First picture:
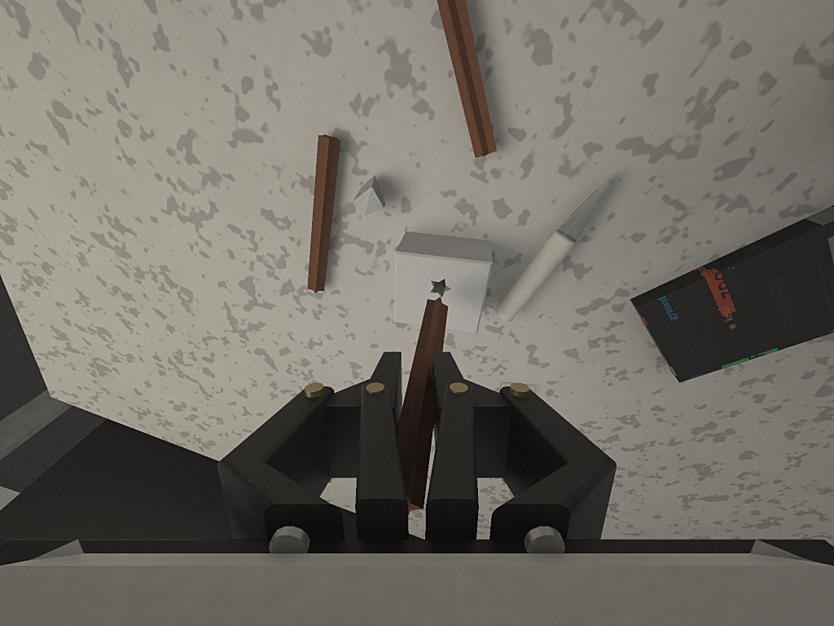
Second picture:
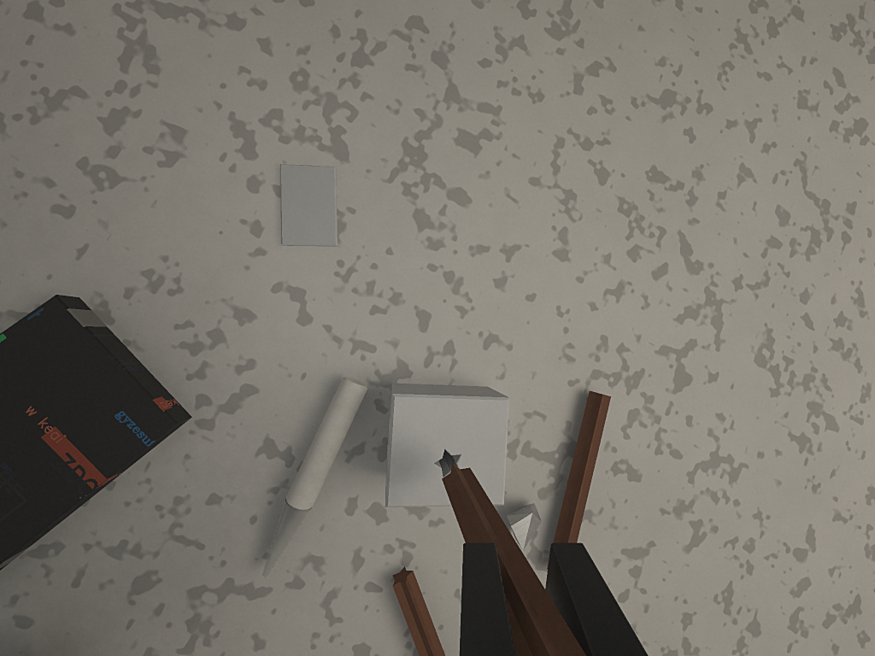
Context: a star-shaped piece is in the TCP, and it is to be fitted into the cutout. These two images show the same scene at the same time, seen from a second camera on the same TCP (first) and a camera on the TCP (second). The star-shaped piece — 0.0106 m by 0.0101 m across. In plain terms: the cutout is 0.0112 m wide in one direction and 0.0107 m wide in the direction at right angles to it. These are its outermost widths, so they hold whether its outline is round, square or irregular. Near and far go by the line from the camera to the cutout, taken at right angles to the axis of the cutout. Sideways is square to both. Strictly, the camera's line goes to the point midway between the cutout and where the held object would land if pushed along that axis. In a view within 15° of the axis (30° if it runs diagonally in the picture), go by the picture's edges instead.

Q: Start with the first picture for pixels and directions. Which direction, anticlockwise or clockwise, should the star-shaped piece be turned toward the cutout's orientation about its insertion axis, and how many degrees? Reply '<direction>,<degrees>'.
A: clockwise,4

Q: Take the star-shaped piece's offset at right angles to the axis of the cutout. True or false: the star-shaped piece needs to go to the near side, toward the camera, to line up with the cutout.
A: True

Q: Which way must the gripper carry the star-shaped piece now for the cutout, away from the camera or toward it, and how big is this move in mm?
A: Toward the camera, 1.1 mm.
